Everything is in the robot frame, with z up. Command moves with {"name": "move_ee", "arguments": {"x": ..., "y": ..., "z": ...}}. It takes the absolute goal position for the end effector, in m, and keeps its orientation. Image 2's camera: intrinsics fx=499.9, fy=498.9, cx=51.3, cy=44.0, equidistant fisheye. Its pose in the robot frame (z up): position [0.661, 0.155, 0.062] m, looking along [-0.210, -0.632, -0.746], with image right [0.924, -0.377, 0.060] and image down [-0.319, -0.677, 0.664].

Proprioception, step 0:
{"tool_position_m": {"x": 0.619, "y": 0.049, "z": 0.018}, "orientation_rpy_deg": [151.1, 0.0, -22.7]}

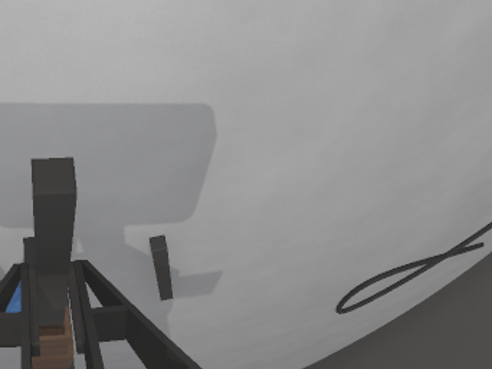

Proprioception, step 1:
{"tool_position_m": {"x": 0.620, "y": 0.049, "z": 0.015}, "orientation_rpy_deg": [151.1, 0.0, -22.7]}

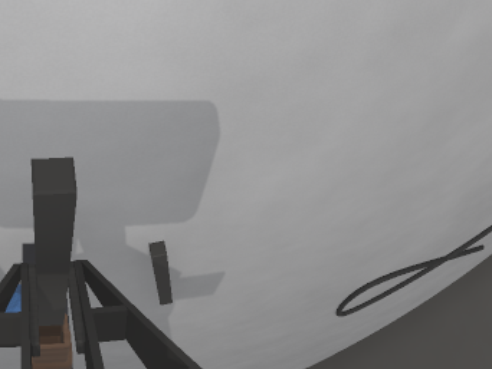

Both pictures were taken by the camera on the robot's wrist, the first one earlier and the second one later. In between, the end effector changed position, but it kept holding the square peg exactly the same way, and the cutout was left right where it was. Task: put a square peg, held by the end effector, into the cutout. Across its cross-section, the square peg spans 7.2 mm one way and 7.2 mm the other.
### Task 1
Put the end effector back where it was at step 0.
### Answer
{"name": "move_ee", "arguments": {"x": 0.619, "y": 0.049, "z": 0.018}}
